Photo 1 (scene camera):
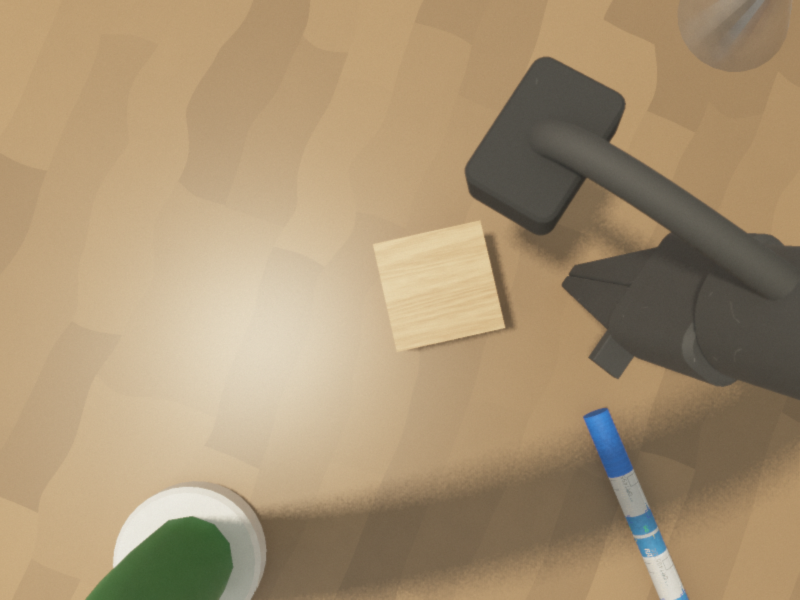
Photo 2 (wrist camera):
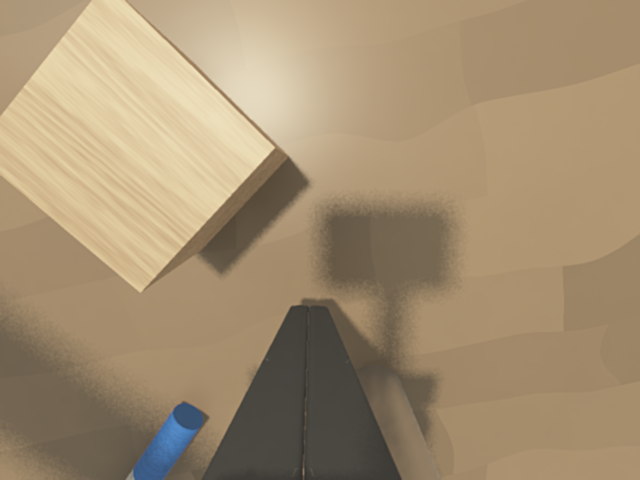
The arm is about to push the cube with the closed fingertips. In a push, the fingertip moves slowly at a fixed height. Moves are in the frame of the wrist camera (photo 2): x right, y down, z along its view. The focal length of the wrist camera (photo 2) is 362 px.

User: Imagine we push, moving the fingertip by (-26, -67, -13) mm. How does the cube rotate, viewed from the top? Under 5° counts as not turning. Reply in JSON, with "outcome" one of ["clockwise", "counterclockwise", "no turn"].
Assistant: {"outcome": "counterclockwise"}

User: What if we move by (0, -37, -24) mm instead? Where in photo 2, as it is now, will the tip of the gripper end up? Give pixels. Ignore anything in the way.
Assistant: (307, 223)
